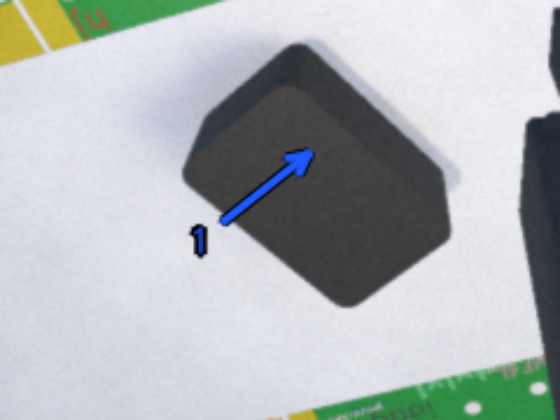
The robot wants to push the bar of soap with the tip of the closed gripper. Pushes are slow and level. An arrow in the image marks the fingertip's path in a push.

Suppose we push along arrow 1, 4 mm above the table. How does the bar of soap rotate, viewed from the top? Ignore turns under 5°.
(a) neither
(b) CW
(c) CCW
b

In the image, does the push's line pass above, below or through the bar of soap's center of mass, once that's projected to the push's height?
Above it

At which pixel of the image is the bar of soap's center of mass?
(322, 176)

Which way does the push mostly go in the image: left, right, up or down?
right

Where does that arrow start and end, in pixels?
From (224, 221) to (308, 154)
